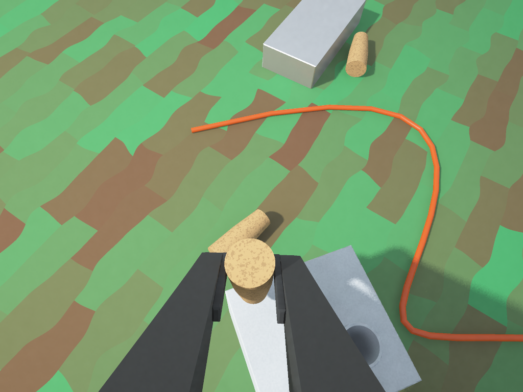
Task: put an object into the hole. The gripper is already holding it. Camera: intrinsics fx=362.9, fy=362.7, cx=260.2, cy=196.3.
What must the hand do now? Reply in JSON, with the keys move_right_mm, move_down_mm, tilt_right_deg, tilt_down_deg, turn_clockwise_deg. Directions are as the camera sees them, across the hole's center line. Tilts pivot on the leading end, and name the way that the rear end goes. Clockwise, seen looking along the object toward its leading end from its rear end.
{"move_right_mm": 39.9, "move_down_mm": 17.7, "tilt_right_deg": 3, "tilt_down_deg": -1, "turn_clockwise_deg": 0}

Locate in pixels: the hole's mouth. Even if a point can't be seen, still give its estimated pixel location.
[360, 345]

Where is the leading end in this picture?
[253, 289]

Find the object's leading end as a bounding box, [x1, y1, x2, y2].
[238, 274, 267, 304]

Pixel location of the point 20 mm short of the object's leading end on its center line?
[251, 274]

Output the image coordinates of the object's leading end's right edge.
[267, 289]

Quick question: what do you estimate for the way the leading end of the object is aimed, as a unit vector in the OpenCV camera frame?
[0.01, 0.45, 0.89]

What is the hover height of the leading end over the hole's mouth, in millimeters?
10.3

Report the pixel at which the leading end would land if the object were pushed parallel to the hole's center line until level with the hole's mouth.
[252, 295]
